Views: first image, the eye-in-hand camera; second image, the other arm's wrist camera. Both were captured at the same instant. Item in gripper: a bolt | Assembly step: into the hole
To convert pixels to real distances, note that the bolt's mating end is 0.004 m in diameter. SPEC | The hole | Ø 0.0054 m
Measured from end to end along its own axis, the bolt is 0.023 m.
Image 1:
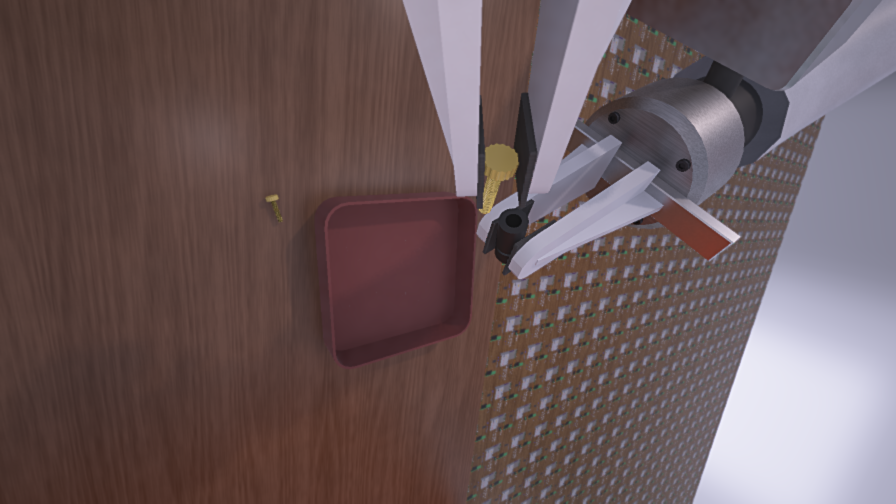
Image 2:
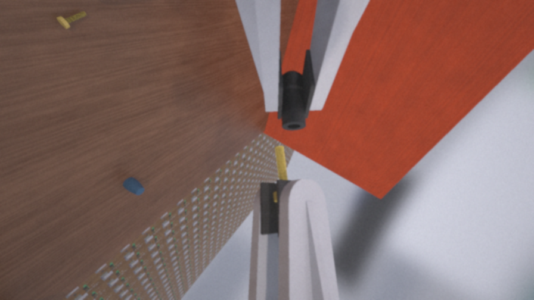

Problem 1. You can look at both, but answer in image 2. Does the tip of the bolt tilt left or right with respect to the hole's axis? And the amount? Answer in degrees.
left, 5 deg

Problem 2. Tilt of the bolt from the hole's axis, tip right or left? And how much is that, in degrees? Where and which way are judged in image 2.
left, 5 deg

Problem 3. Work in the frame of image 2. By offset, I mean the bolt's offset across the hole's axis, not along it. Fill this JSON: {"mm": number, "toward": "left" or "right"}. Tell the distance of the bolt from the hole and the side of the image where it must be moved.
{"mm": 6.6, "toward": "right"}

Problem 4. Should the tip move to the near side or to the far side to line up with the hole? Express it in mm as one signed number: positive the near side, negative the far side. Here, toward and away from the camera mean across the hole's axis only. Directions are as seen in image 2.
6.9

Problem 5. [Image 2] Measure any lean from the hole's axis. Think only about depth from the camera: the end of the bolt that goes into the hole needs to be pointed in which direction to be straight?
Toward the camera

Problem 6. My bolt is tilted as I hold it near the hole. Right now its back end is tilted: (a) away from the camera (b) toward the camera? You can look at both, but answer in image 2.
b

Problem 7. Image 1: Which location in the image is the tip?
(484, 208)

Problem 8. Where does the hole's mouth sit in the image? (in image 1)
(513, 220)

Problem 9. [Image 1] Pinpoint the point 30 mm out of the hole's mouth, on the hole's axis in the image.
(526, 156)

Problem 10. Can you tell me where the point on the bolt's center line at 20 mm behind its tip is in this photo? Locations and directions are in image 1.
(498, 165)

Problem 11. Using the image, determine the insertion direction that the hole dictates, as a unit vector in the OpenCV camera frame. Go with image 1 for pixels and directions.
[0.06, 0.46, 0.89]

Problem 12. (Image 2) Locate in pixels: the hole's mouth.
(293, 126)

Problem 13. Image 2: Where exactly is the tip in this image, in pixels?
(279, 147)

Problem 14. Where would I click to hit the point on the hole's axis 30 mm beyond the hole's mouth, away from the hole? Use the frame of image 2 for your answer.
(297, 201)

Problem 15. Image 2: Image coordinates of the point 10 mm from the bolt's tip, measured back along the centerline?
(282, 169)

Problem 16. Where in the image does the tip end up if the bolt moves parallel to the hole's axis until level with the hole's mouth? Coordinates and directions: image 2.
(278, 132)

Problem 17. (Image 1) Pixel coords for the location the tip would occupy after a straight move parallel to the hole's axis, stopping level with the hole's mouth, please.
(484, 220)
